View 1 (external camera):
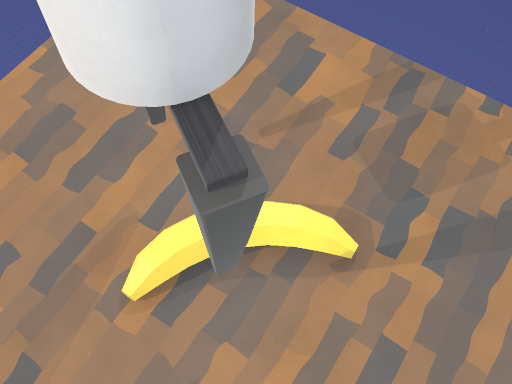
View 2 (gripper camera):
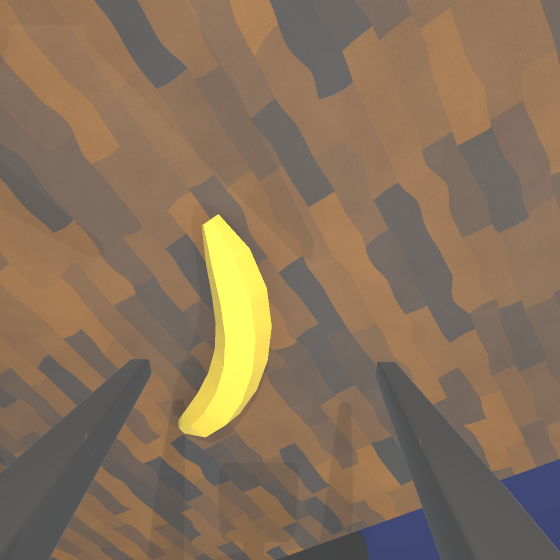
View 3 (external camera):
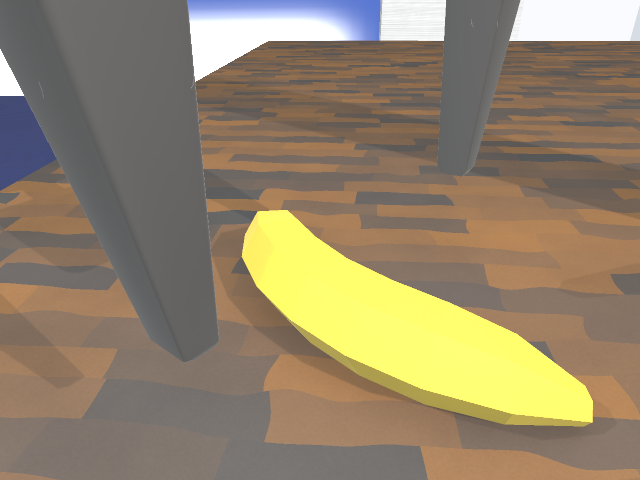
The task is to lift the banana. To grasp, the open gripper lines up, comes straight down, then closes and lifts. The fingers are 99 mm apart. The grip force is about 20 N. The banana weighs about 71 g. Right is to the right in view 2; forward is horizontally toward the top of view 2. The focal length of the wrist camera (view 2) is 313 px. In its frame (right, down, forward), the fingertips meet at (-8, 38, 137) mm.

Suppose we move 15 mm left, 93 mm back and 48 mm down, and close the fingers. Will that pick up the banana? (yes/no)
no

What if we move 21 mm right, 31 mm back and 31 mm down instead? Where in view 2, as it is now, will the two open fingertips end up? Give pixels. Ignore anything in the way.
(216, 377) and (391, 379)

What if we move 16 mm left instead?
(114, 365) and (339, 368)

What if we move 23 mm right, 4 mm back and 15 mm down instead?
(211, 352) and (415, 355)

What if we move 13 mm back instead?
(154, 390) and (373, 392)
